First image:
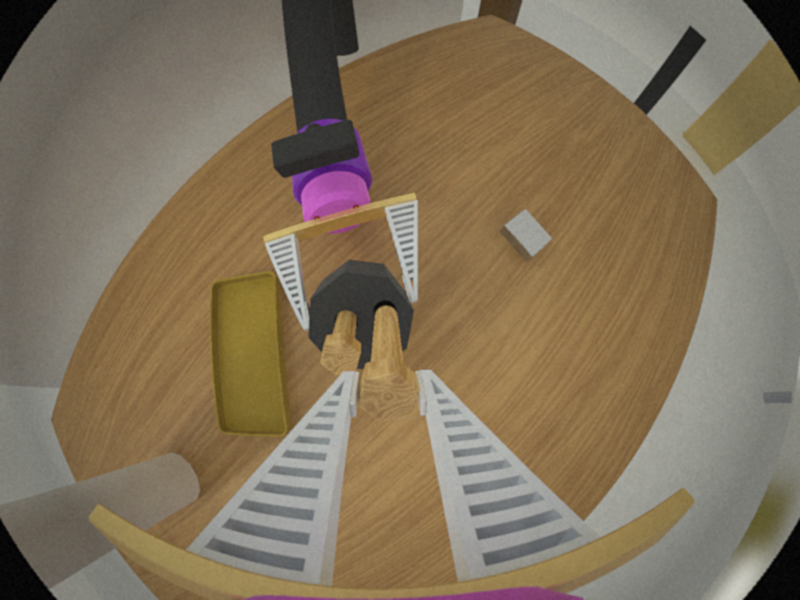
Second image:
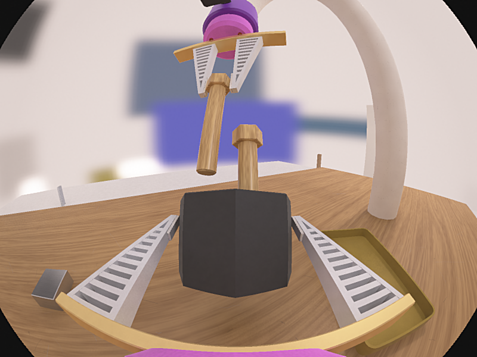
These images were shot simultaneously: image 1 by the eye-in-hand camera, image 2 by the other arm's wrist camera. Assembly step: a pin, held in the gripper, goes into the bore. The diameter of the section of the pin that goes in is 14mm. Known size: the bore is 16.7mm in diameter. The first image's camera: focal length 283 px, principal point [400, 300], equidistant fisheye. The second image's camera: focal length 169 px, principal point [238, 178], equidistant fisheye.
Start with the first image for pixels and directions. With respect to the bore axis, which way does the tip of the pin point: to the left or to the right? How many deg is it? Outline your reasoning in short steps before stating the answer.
Tip at [386, 316]
50 mm back along its center line: [386, 351]
If it were straight, that would be at [393, 353]
The difference has a component of 5.8 px to the left
At about 2.13 px/mm, that's 5.8 / 2.13 = 2.7 mm
Its rear end leans asin(2.7 / 50) = 3° that way, so its tip points to the right
So: Right, 3°

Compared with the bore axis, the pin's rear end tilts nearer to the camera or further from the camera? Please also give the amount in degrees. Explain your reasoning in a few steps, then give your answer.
If it were straight, the pin would be seen about 21° from end-on
It's seen about 19° from end-on
Its rear end leans 21 - 19 = 2° nearer to the camera, so its tip points further from the camera
So: Nearer, 2°

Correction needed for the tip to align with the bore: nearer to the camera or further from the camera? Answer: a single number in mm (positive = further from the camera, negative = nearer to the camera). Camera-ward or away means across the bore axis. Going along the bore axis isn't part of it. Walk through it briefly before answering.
The first image: tip at [386, 316], bore at [384, 311]
The second image: tip at [206, 173], bore at [206, 199]
Let g be the gap along the axis, d the offset away from the first image's camera, and s the offset to the right in the first image
s ≈ 0.3 mm
In the first image it looks 3.0 mm out along the axis: 0.34 g + 0.94 d = 3.0
In the second image it looks 17.5 mm out along the axis: 0.99 g - 0.15 d - 0.04 s = 17.5
Solving: g = 17.2 mm, d = -3.0 mm
So: 3.0
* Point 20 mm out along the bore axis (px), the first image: [386, 322]
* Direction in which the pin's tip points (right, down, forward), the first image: [-0.05, -0.28, 0.96]
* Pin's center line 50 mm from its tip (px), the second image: [214, 112]
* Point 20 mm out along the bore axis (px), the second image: [207, 171]
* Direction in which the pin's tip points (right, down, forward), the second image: [-0.06, 0.97, -0.24]
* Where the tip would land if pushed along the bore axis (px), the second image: [204, 198]
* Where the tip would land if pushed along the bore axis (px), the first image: [384, 307]

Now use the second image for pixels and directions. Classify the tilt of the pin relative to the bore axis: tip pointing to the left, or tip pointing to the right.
Left

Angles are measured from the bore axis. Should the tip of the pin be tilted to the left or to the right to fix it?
The tip should be tilted to the right.
